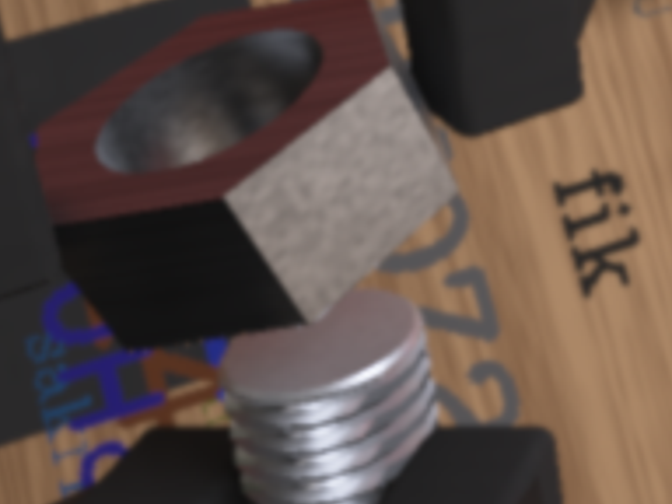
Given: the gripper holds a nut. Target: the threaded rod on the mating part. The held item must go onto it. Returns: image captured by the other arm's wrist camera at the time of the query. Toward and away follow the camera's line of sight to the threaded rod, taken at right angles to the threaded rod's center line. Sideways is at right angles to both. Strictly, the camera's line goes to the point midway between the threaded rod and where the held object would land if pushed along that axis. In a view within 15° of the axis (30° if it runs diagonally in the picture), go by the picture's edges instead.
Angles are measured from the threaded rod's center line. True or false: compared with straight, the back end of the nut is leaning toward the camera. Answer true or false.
true
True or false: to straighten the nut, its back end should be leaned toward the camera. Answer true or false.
false
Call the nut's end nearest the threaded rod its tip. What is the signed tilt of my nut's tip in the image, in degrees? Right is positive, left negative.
16°
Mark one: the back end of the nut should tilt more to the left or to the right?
right
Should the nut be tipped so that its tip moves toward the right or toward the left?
Its tip should move toward the left.
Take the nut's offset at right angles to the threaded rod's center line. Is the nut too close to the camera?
No.
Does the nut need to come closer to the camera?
Yes.
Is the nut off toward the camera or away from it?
away
